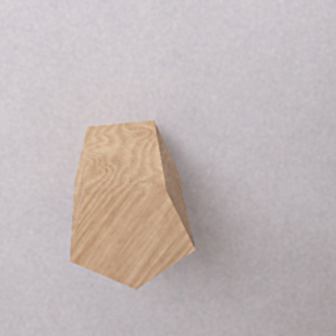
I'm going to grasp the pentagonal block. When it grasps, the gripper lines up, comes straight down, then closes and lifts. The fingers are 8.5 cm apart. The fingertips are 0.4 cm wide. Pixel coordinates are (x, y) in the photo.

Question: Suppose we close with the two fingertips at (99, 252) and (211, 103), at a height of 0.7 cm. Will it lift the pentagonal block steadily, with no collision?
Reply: Yes
